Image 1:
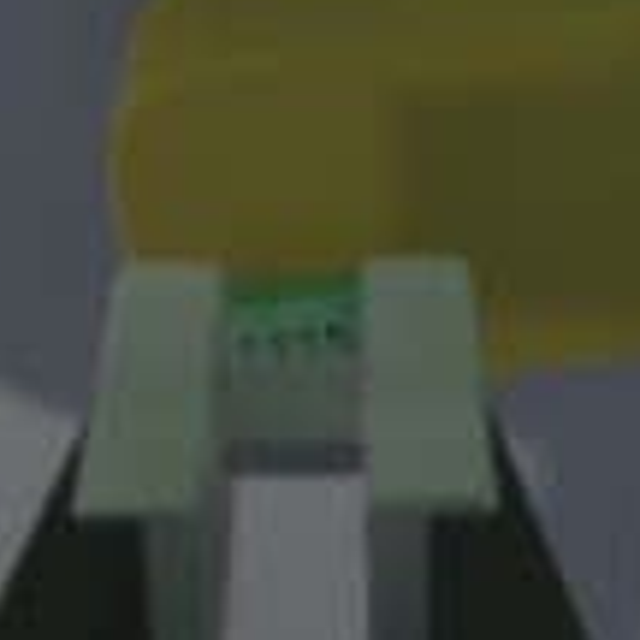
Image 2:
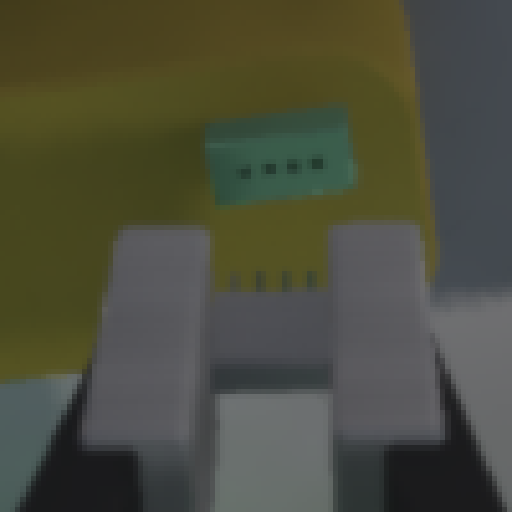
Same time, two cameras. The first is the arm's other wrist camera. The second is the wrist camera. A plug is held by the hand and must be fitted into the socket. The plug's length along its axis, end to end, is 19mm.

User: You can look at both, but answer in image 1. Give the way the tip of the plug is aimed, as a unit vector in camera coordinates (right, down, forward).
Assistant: [0.00, -0.49, 0.87]
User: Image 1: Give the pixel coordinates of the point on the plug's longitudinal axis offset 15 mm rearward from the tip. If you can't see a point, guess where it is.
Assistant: [296, 431]
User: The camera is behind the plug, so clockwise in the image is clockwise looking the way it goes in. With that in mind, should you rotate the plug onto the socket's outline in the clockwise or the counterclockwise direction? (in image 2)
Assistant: Rotate it in the counterclockwise direction.
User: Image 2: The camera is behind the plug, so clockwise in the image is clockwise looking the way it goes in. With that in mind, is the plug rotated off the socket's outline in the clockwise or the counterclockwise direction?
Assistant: It's rotated off in the clockwise direction.
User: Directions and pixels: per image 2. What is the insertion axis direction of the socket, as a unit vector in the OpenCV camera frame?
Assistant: [0.00, -0.49, 0.87]
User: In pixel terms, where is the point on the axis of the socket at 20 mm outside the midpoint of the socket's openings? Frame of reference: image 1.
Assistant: [288, 455]
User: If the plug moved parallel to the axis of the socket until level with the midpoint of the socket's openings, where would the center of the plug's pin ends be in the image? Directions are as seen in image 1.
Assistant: [300, 278]
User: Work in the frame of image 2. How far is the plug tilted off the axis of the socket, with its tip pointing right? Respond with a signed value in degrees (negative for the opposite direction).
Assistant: 0
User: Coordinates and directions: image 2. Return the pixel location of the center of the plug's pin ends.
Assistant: [272, 275]
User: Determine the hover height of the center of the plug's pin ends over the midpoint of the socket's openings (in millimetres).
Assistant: 11 mm
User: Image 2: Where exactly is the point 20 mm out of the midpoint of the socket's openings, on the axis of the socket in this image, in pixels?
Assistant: [279, 262]
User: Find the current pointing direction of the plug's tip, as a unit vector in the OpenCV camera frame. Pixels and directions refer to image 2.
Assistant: [0.00, -0.49, 0.87]
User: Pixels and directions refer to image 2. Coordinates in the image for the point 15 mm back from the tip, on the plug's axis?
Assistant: [270, 354]
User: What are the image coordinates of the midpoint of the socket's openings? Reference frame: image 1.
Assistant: [292, 338]
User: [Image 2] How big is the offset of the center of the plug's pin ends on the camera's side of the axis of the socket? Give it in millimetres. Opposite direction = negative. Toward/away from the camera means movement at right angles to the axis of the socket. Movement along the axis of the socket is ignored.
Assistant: -7
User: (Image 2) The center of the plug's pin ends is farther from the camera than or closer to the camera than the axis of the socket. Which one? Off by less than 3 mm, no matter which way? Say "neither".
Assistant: Farther
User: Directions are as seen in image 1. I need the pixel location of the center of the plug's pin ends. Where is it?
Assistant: [298, 339]
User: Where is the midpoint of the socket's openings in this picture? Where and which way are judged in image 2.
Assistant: [280, 168]
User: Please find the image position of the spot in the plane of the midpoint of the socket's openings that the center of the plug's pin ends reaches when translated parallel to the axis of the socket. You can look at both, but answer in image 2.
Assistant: [273, 223]
